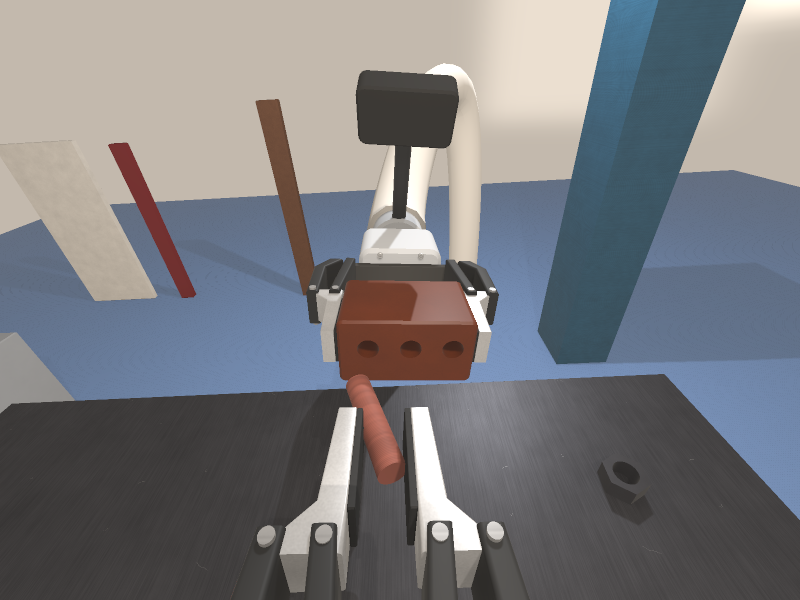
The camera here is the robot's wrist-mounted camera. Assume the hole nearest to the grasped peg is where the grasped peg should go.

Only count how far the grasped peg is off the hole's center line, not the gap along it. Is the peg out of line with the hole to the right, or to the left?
left
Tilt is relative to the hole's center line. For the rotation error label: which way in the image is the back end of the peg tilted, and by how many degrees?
Right, 19°
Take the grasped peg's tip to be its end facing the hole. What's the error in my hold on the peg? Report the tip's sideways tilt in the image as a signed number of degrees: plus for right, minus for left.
-19°
